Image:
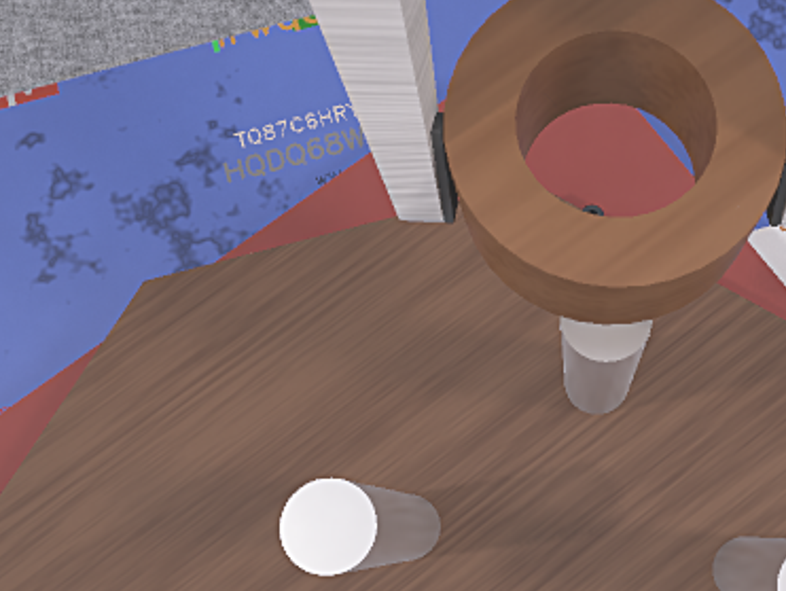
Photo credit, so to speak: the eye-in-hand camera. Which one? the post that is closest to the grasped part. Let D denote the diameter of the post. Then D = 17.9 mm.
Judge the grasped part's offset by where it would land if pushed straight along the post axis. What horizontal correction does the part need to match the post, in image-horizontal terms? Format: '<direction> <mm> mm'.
right 2 mm

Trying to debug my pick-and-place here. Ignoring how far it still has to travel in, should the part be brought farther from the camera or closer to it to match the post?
Closer

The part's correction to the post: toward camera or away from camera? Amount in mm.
Toward camera, 18 mm.

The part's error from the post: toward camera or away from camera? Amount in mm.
Away from camera, 18 mm.
